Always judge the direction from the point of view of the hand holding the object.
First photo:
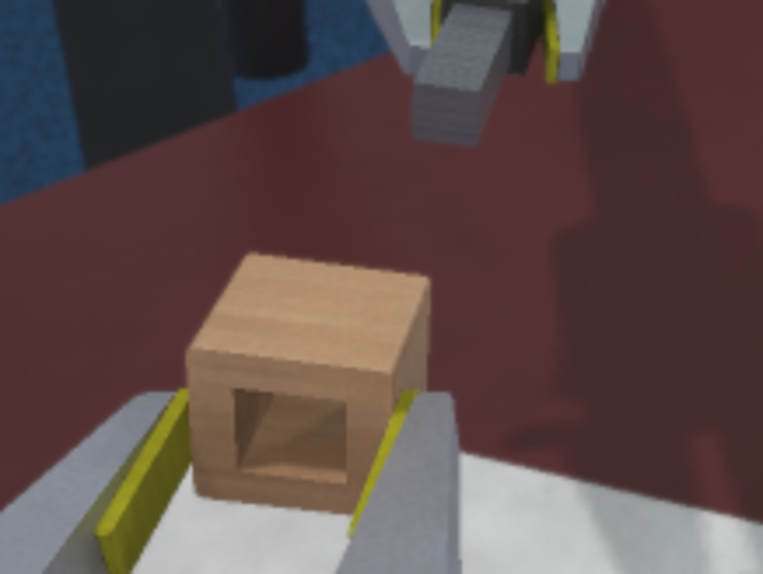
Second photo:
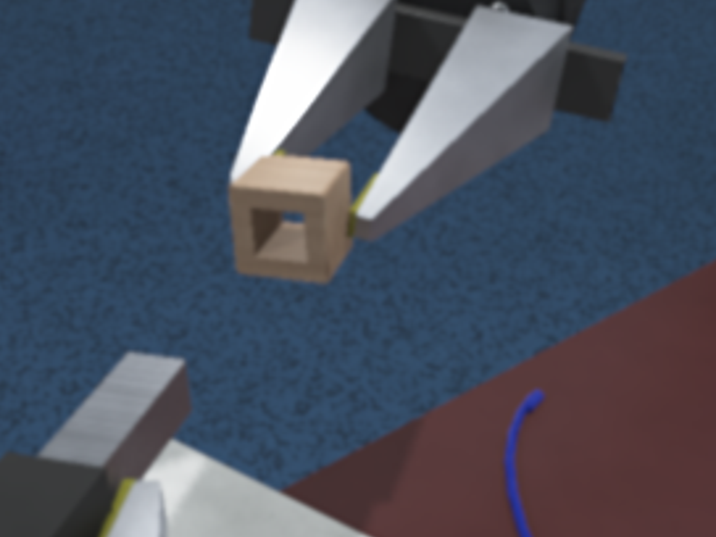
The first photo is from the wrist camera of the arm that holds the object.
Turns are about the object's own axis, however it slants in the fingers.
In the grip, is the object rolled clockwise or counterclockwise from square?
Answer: clockwise
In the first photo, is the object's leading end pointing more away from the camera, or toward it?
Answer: away
